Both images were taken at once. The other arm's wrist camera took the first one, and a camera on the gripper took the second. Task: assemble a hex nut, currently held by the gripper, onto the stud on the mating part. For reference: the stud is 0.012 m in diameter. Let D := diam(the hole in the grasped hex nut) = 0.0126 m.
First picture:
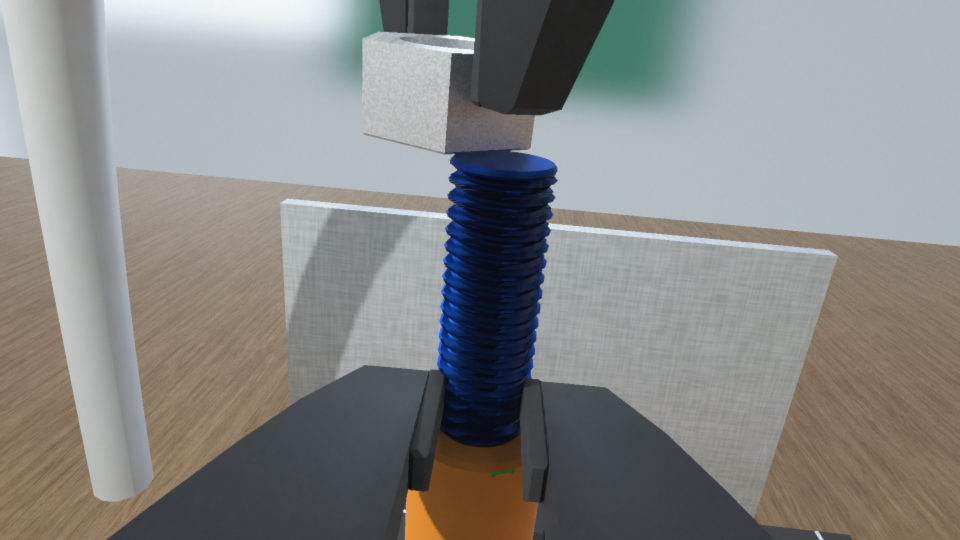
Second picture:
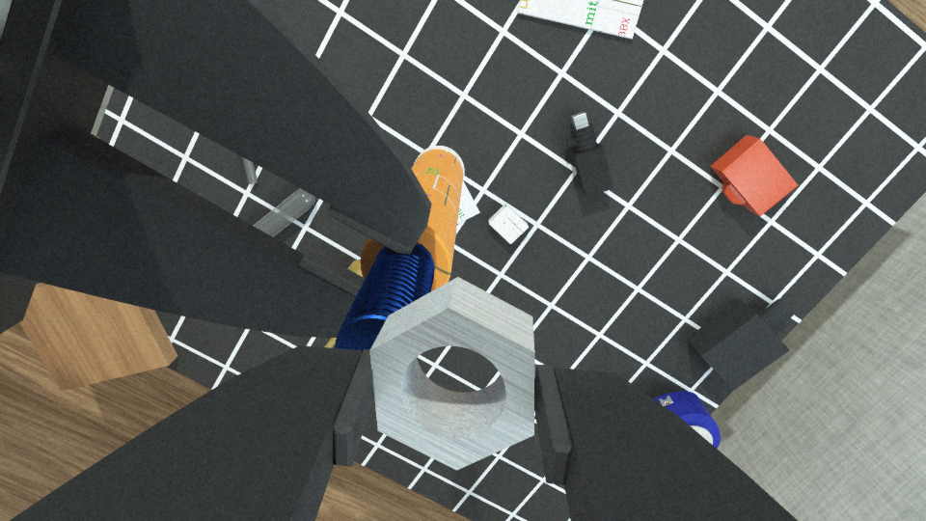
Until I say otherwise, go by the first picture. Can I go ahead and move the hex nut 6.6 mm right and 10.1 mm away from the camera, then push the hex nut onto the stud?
Not yet. That move goes the wrong way. Tilt the hex nut's rear end 4° away from the camera, pivoting on its leading end. Move the hex nut 6.6 mm right and 10.1 mm towards the camera. Then push it straight on.
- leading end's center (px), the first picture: [448, 131]
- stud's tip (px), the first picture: [504, 159]
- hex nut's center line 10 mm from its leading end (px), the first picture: [454, 45]
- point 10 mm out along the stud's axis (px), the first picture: [513, 60]
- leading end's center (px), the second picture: [461, 352]
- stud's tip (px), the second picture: [375, 353]
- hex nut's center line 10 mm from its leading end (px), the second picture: [453, 392]
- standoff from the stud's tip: 0.9 mm
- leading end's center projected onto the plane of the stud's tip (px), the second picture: [461, 348]
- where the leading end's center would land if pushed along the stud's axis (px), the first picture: [448, 139]
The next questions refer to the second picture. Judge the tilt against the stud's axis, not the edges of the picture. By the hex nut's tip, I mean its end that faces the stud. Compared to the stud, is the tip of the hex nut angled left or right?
Right.
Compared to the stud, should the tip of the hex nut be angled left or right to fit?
Left.
